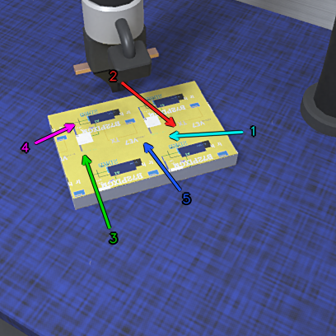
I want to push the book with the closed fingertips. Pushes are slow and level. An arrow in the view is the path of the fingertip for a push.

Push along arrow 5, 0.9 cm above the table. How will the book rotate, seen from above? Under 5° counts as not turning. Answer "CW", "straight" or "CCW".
straight
